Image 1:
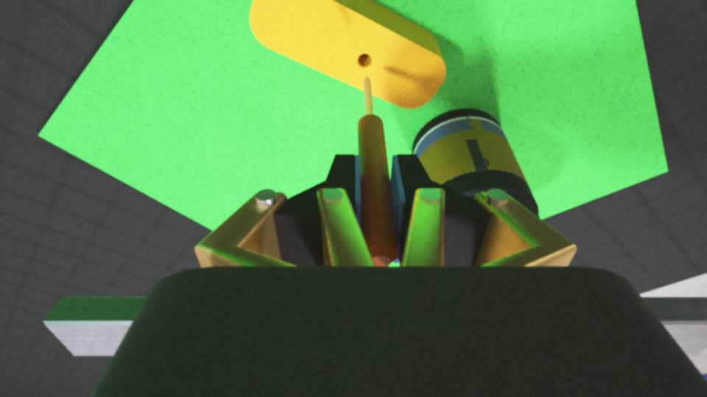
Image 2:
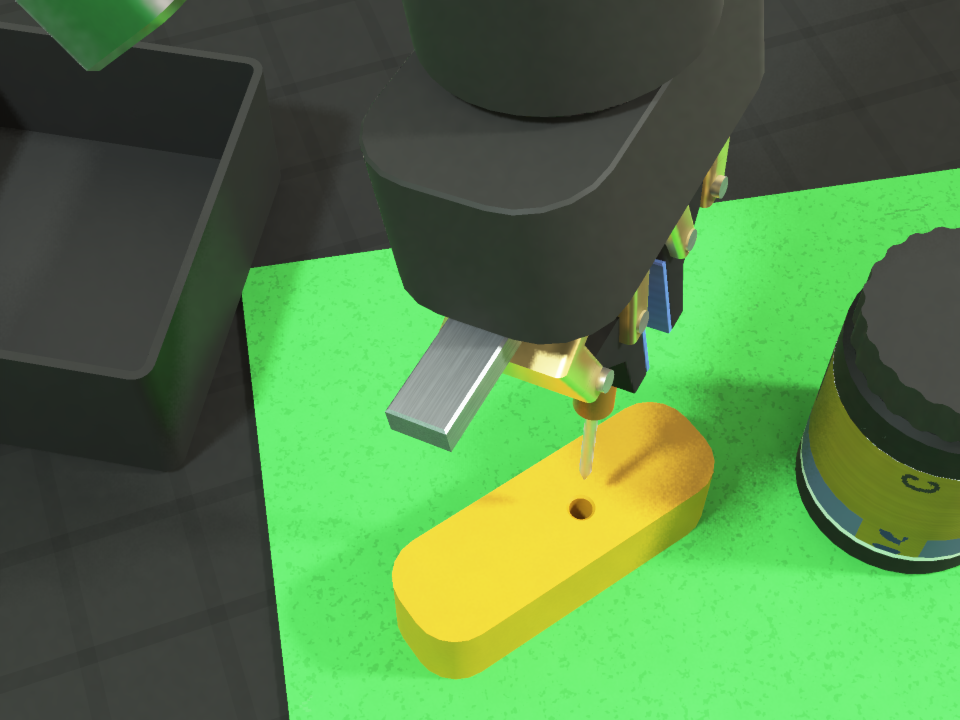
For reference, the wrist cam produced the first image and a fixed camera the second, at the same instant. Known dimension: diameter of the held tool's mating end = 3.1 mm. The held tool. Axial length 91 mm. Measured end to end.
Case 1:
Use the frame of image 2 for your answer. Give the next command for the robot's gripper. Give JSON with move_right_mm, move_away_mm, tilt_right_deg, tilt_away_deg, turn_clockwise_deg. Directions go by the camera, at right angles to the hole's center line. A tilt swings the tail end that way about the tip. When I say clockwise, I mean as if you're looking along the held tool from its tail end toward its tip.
{"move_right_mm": 0.1, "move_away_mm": -0.6, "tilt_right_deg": 0, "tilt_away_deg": -1, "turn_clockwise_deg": 0}
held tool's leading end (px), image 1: [366, 75]
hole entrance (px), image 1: [364, 60]
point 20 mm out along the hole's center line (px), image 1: [365, 84]
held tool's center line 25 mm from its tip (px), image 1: [369, 109]
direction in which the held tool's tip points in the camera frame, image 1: [-0.01, -0.74, 0.68]
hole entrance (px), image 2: [580, 507]
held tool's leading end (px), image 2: [584, 479]
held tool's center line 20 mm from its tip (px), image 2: [589, 437]
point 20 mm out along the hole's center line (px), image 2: [585, 469]
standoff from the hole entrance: 0.0137 m
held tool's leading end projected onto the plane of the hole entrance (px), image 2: [580, 505]
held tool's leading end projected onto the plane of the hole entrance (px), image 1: [365, 60]
